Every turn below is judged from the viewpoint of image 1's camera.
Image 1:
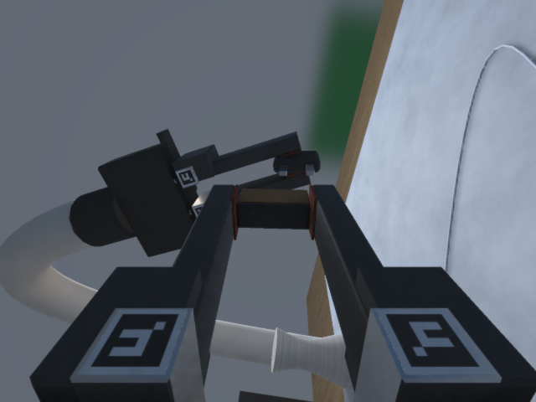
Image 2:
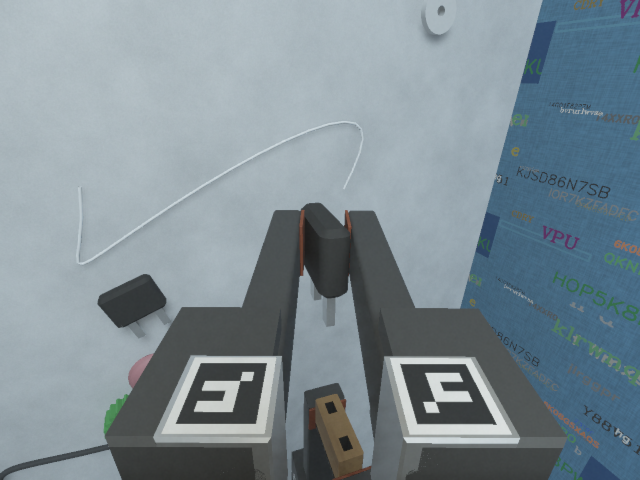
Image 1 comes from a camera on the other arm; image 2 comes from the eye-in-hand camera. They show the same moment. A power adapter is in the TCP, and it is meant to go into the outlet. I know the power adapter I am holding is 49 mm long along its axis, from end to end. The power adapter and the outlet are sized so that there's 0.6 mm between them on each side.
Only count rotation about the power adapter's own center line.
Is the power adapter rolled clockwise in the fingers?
yes
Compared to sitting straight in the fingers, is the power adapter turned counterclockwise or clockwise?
clockwise
